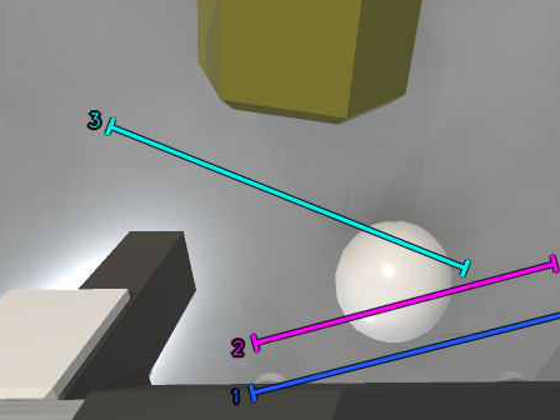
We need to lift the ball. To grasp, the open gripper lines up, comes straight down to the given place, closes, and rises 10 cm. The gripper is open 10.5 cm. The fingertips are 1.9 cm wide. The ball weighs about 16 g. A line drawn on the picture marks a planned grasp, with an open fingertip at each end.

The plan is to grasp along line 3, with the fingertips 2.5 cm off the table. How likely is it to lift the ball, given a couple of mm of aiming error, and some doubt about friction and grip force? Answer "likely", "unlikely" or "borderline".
unlikely
